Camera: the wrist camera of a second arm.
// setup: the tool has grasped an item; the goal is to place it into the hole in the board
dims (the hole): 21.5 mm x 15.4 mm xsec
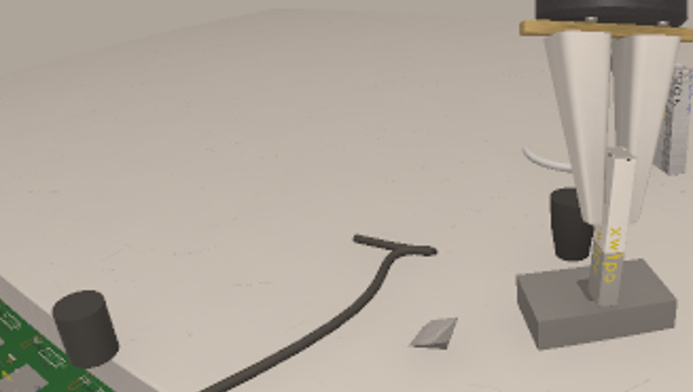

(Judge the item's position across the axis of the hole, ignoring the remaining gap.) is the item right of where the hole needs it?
yes
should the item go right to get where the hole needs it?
no
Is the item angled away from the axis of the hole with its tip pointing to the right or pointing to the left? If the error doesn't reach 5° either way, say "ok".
ok
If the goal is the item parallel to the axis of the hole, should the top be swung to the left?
yes
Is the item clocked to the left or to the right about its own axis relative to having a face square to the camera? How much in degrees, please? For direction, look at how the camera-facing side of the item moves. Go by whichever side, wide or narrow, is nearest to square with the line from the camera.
Can't tell exactly from this view: somewhere between 6° right and 36° right. A closer look or another angle would help.
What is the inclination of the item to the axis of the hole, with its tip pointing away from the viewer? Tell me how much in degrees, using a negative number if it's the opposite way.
-1
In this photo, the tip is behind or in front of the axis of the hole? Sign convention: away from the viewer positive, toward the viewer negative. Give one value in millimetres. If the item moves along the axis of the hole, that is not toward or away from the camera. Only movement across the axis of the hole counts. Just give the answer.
-9
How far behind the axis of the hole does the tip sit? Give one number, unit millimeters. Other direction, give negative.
-9
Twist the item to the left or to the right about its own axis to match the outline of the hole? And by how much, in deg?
Hard to tell from this view: somewhere between 24° left and 6° right. A closer look or another angle would help.
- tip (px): [602, 297]
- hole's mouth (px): [596, 288]
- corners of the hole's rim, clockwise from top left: [575, 280], [603, 276], [617, 297], [588, 301]
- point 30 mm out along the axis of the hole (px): [598, 235]
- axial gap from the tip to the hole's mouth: 0 mm
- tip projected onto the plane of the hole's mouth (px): [602, 298]
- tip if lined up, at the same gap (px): [596, 287]
